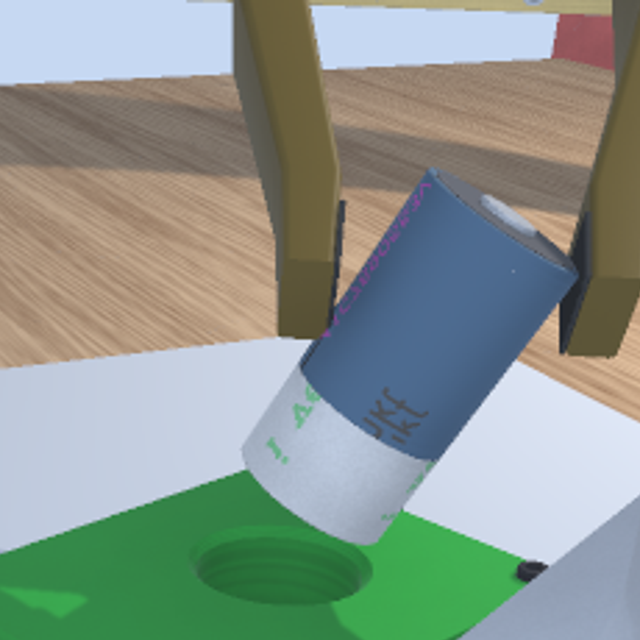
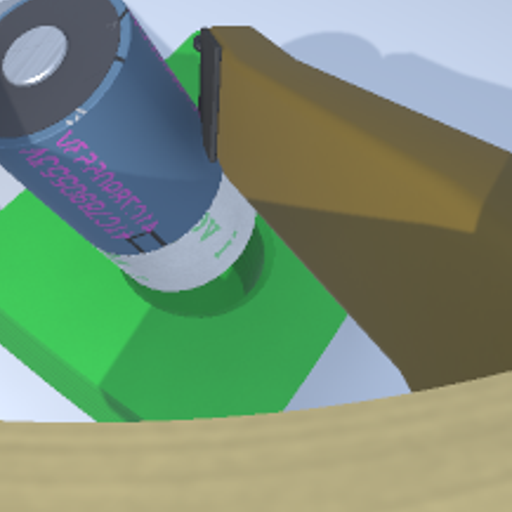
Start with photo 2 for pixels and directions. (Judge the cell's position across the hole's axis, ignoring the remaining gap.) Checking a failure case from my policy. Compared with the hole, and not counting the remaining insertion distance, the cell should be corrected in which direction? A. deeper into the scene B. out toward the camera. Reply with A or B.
A
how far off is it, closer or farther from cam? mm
closer, 3.1 mm
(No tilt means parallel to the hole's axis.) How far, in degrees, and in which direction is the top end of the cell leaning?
27° to the left
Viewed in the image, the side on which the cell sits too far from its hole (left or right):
Left
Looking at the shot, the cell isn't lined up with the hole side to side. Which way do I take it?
Right
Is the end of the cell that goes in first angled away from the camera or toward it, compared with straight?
away
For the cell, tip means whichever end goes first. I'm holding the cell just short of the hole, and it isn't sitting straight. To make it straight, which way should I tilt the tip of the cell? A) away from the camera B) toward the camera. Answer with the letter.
B
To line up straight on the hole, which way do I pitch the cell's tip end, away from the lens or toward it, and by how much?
Toward the lens, 10°
